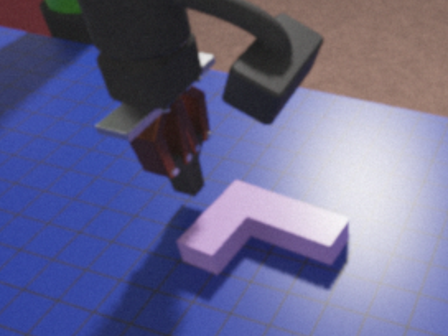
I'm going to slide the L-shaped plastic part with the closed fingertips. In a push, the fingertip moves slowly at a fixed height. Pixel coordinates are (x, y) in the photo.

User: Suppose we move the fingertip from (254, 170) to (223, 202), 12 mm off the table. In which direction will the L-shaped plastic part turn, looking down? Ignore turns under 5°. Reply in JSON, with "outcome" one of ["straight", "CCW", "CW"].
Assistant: {"outcome": "CCW"}
